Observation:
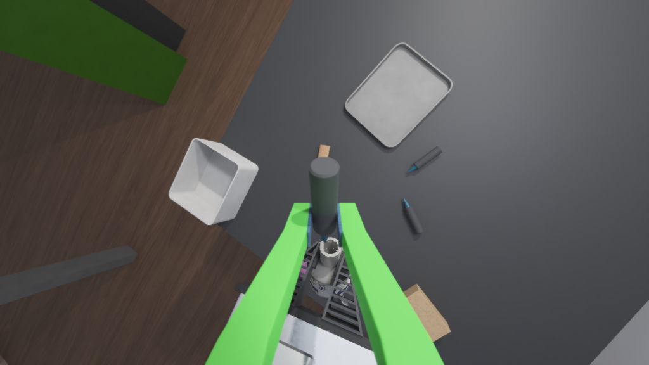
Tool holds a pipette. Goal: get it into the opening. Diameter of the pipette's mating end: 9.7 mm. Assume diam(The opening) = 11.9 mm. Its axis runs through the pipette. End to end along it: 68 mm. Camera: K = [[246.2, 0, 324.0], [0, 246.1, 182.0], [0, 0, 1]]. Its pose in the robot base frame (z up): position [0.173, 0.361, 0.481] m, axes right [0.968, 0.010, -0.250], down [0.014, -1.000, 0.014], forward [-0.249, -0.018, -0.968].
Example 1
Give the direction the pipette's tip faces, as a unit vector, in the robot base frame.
[-0.17, -0.70, -0.70]

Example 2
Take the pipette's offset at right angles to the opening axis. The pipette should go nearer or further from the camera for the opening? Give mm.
Further, 10 mm.
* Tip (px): x=324, y=241
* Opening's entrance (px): x=330, y=246
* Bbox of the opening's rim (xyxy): [322, 239, 338, 254]
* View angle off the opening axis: 27°
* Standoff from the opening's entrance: 27 mm
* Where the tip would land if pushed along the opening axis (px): x=324, y=259
